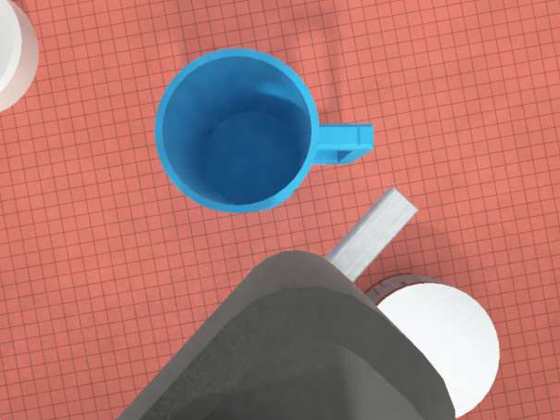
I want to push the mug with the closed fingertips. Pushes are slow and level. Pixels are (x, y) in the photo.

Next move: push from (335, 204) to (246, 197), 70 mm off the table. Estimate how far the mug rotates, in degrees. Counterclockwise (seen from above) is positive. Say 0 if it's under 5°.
-26
